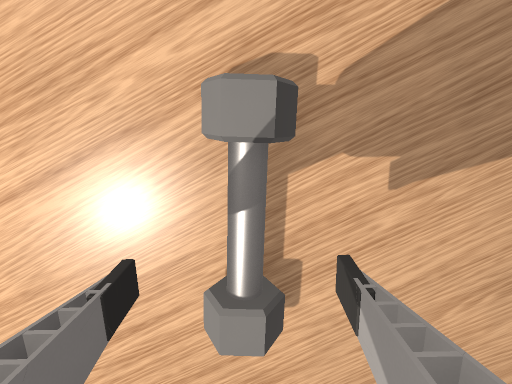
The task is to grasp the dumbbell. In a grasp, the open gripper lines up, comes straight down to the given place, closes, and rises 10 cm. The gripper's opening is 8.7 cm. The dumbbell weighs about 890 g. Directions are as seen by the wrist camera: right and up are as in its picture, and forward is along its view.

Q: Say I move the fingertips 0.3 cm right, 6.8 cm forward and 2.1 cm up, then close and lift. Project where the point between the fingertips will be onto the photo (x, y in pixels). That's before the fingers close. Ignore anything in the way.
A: (247, 215)

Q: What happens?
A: It's held firmly, and lifts cleanly.

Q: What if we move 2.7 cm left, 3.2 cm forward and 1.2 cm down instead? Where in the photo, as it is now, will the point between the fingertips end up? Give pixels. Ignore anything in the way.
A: (190, 281)

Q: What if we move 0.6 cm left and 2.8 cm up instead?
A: (222, 211)
